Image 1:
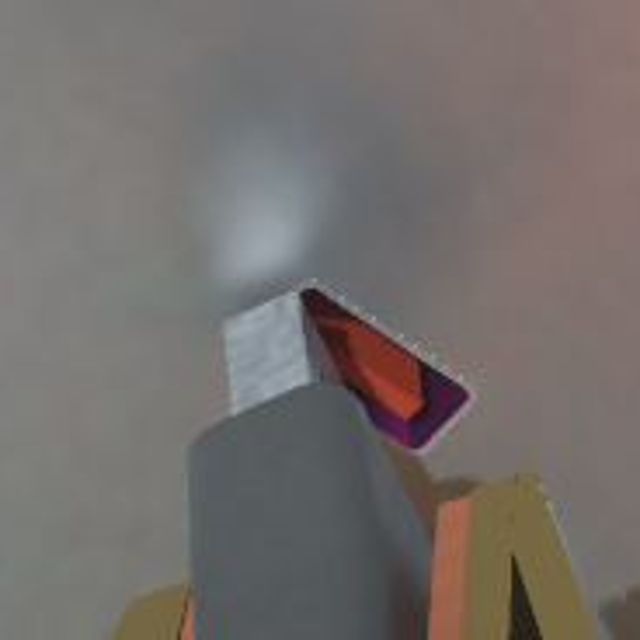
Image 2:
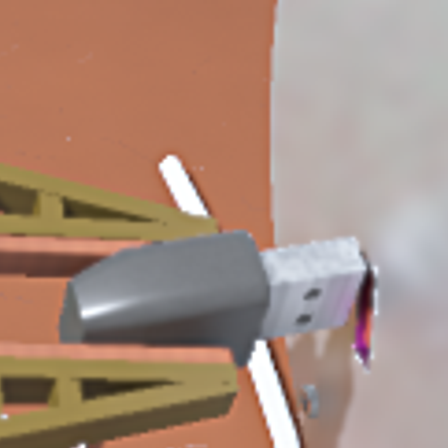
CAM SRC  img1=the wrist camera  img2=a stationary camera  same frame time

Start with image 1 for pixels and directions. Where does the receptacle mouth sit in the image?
(363, 369)

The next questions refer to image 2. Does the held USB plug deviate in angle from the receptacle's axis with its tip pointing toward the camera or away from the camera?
away

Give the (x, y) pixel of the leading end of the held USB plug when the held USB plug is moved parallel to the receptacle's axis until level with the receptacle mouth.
(361, 280)

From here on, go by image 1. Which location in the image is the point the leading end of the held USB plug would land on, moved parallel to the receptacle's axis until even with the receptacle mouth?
(300, 369)

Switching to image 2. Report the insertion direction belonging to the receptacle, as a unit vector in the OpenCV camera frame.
[0.94, -0.11, 0.33]

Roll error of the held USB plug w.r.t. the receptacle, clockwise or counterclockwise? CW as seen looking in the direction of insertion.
clockwise

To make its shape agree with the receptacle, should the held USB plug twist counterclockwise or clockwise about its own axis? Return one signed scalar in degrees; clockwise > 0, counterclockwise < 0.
-27

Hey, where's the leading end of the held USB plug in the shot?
(350, 281)

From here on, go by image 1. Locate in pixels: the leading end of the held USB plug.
(300, 384)

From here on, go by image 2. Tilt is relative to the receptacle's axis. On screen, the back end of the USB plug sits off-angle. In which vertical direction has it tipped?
Down

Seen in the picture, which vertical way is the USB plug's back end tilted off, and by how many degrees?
Down, 3°

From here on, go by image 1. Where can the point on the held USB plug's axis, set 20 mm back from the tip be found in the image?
(334, 632)

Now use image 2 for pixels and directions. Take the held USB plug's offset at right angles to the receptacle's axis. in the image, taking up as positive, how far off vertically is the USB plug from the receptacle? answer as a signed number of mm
+3.7 mm

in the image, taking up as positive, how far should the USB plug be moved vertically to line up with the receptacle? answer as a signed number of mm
-3.7 mm

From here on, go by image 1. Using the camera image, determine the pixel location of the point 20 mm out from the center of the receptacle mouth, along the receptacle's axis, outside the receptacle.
(381, 624)

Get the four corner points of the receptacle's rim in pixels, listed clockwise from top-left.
(309, 283), (474, 394), (416, 453), (250, 344)

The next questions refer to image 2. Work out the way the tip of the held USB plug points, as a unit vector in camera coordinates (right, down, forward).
[0.91, -0.17, 0.37]

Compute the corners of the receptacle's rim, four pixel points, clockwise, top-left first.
(362, 252), (376, 275), (368, 372), (354, 348)

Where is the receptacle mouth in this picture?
(365, 313)

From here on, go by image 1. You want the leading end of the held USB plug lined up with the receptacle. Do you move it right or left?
right

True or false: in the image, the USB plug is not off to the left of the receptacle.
False
